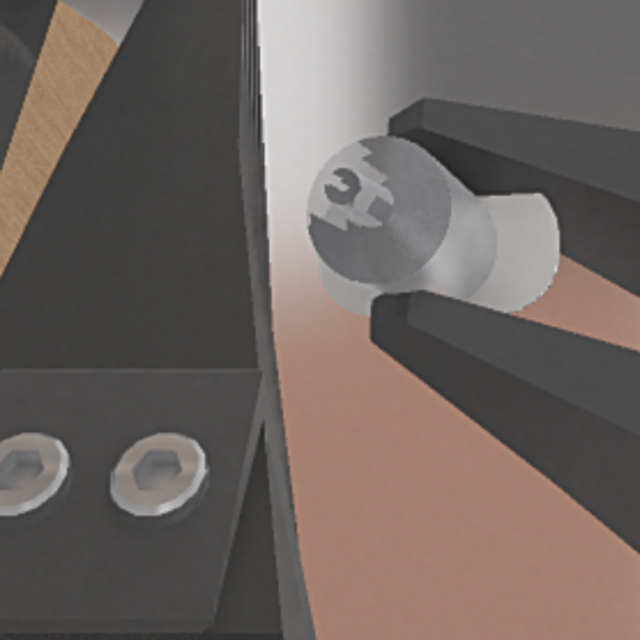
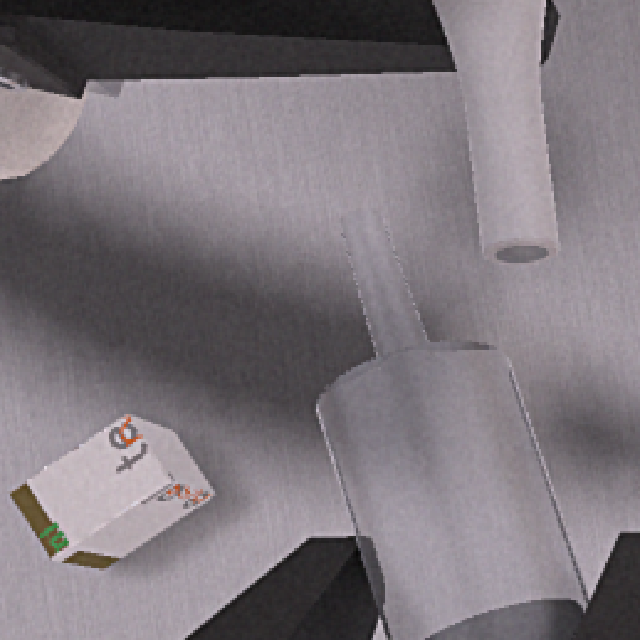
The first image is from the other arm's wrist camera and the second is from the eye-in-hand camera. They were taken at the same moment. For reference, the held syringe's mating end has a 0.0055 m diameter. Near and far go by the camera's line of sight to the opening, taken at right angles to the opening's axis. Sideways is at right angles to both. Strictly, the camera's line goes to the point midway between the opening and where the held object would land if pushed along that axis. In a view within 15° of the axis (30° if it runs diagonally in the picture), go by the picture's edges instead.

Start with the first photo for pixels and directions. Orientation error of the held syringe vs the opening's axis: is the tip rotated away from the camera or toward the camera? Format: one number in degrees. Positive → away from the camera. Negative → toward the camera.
-9

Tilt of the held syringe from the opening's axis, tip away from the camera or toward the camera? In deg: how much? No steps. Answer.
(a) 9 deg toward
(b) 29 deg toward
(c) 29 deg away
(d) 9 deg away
a

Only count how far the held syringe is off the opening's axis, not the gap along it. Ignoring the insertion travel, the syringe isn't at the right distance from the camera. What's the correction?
Move it farther from the camera.

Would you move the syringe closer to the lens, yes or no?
No

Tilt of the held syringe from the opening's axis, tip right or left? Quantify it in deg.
Left, 10 deg

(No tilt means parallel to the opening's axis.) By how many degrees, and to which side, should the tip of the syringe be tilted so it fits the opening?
10° to the right
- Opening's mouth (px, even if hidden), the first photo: (193, 96)
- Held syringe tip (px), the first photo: (342, 186)
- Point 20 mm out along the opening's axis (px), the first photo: (226, 158)
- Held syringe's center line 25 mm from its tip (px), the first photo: (386, 214)
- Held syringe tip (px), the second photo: (361, 220)
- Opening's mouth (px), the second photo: (521, 254)
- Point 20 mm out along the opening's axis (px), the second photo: (542, 421)
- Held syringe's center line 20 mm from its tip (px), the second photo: (415, 389)
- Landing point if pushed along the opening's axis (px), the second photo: (360, 214)
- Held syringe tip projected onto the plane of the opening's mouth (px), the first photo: (341, 184)

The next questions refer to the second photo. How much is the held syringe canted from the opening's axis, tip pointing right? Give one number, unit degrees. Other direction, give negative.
-11

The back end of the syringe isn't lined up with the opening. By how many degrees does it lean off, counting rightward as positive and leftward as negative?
+11°
